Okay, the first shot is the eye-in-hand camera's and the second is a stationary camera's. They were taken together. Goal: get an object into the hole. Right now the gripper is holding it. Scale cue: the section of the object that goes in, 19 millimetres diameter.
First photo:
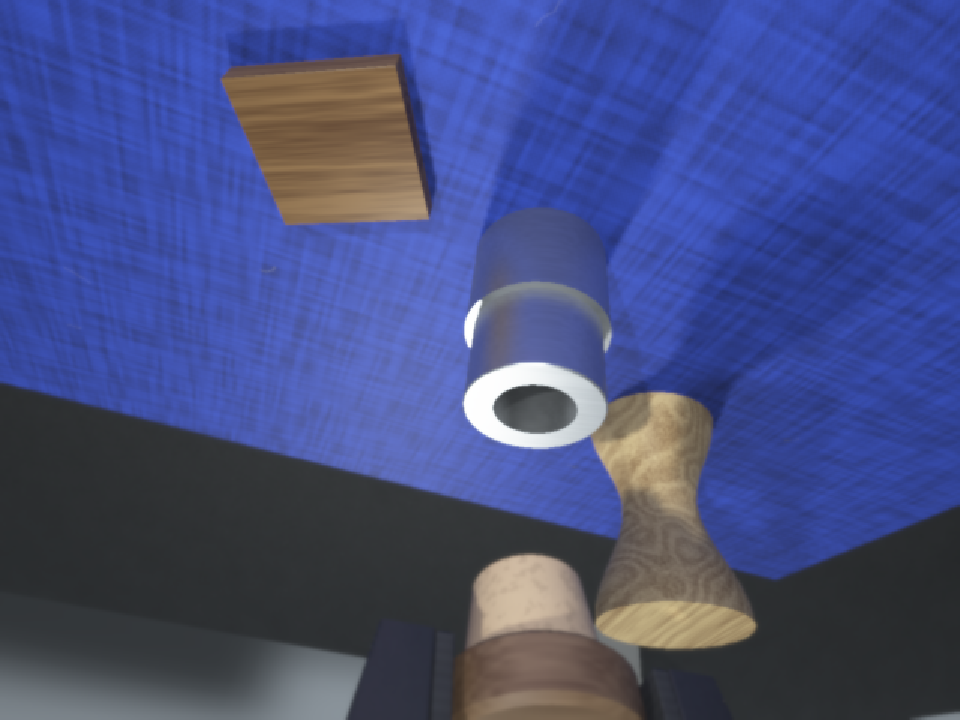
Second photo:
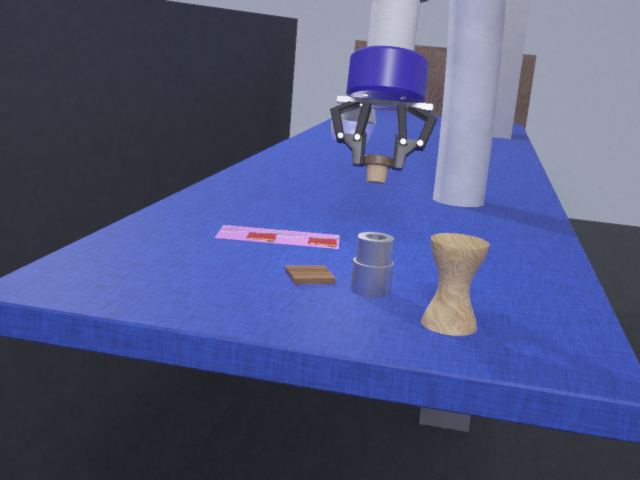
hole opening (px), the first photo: x=534, y=410
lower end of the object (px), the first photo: x=526, y=591
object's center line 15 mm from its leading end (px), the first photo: x=535, y=691
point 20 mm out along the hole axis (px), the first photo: x=531, y=490
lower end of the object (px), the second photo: x=375, y=182
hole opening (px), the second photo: x=376, y=236
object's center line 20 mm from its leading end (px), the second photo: x=378, y=160
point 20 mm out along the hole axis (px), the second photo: x=378, y=215
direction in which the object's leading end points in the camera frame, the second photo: [-0.12, 0.99, -0.07]
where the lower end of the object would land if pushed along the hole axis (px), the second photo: x=370, y=231
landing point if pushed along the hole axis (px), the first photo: x=535, y=361
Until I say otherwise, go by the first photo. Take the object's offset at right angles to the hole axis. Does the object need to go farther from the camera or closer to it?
Farther from the camera, by 17.4 mm.
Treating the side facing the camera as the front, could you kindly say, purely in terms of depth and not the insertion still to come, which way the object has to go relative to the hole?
Toward the back
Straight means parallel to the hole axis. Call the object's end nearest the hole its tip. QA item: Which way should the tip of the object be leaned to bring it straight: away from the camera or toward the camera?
The tip should be leaned 18° toward the camera.
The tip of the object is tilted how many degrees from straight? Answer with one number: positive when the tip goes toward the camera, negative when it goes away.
-18°
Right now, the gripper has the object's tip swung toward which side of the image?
Left
